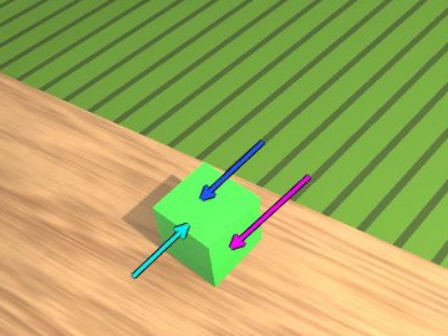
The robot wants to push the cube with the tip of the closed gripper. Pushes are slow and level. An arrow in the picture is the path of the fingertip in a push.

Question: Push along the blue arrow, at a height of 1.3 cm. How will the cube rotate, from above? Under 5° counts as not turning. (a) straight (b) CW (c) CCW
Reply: c
